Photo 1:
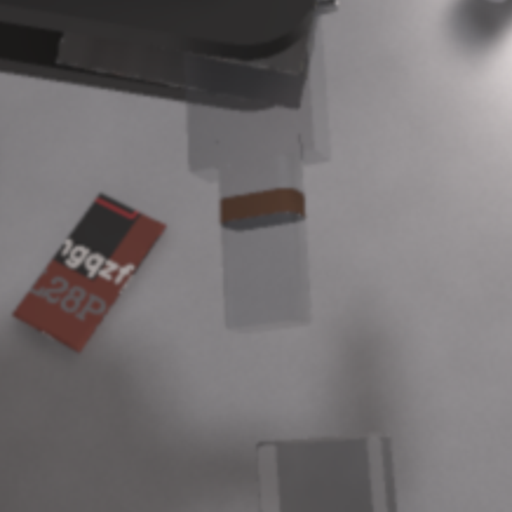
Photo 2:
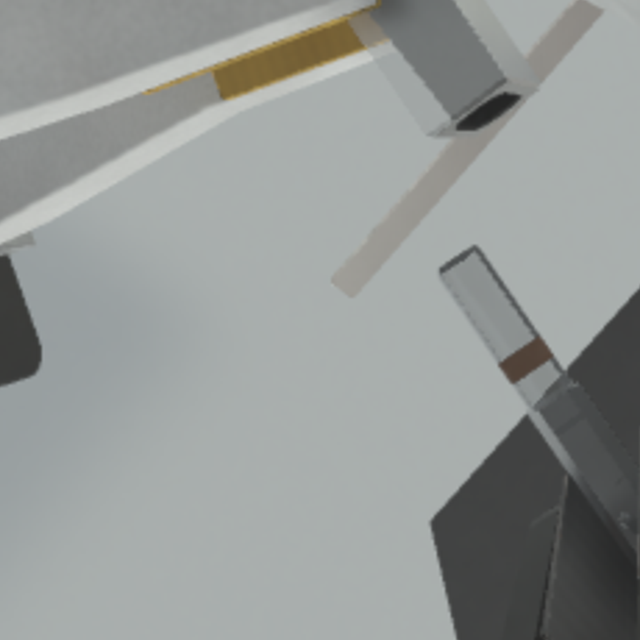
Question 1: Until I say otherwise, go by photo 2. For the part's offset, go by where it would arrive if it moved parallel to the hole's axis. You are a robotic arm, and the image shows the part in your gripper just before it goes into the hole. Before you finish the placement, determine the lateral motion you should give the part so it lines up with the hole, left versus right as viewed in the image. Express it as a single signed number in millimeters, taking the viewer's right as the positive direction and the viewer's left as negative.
+10 mm

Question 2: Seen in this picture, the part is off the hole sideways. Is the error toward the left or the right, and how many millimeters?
Toward the left, 10 mm

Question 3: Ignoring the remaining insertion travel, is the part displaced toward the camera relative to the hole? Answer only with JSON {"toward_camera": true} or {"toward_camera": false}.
{"toward_camera": true}
